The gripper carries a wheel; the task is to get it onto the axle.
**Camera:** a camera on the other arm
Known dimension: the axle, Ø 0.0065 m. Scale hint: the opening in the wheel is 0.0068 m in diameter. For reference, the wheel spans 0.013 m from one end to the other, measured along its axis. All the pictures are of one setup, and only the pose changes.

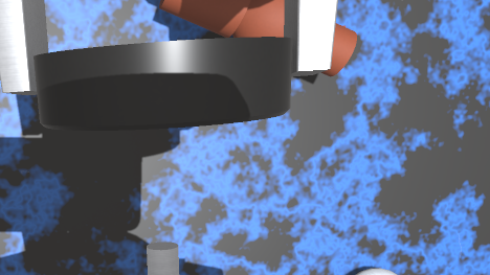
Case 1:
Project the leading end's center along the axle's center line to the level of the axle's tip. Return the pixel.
[166, 244]

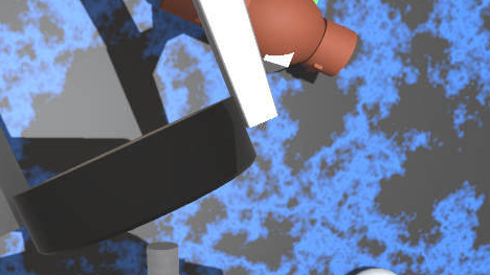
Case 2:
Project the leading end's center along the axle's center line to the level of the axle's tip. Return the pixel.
[147, 244]

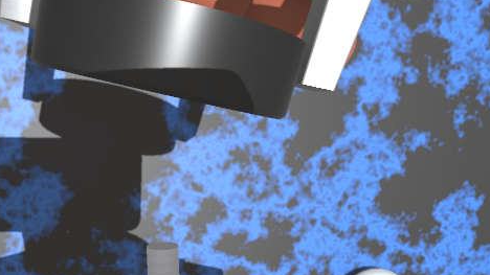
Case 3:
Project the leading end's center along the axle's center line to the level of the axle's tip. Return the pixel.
[162, 249]

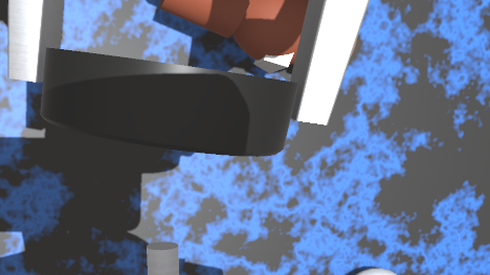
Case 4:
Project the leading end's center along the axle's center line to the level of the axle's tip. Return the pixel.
[163, 243]

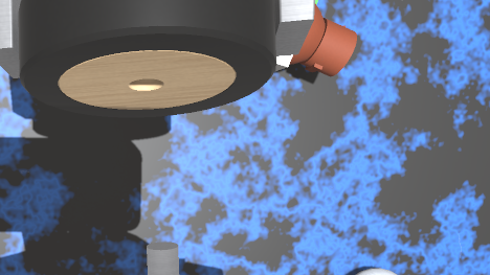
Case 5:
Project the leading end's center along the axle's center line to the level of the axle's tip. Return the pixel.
[152, 246]

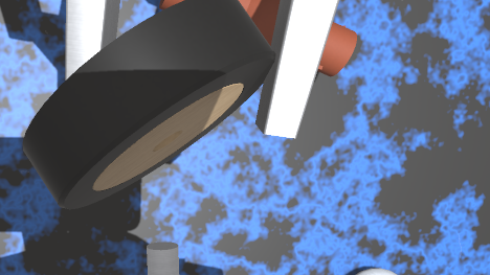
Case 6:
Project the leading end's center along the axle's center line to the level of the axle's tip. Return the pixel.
[171, 250]

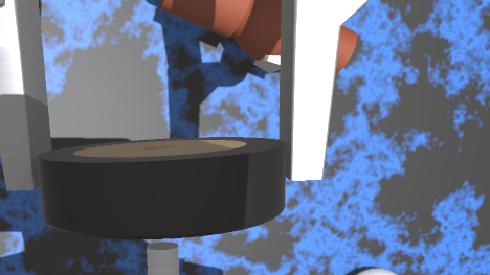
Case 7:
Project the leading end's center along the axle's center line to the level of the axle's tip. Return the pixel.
[162, 245]

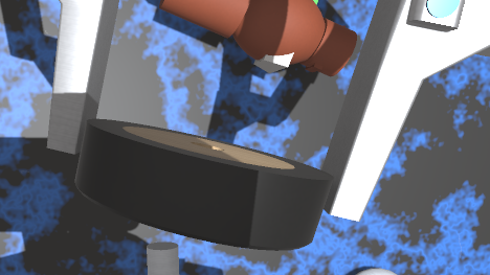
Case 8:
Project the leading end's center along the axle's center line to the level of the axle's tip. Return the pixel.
[191, 245]
